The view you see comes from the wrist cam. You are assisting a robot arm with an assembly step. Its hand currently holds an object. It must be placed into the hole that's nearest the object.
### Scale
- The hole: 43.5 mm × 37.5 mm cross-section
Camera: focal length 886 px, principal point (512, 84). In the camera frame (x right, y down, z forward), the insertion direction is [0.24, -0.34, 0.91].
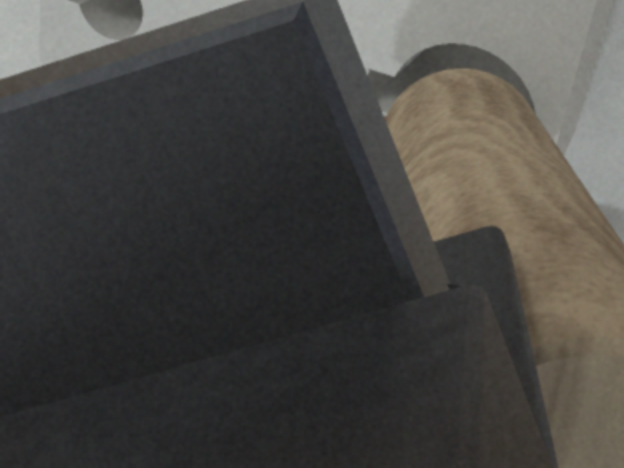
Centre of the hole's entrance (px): (460, 117)
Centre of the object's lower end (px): (459, 145)
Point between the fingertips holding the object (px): (517, 401)
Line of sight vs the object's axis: 19°
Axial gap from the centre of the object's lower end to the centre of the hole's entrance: 11 mm
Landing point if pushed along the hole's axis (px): (472, 128)
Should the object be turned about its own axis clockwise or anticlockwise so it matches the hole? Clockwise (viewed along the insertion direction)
Clockwise
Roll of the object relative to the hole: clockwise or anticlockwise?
Anticlockwise
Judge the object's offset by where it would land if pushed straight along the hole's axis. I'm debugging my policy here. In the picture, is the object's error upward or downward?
Downward
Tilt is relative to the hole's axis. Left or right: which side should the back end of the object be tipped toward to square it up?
Left
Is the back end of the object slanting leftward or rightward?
It slants rightward.
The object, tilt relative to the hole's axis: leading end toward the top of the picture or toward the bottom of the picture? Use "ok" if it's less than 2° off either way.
Down
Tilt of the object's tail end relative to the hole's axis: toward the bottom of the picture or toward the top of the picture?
Up
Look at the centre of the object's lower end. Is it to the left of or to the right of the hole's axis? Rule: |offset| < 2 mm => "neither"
Right
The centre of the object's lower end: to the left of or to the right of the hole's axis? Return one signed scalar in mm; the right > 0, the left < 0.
3
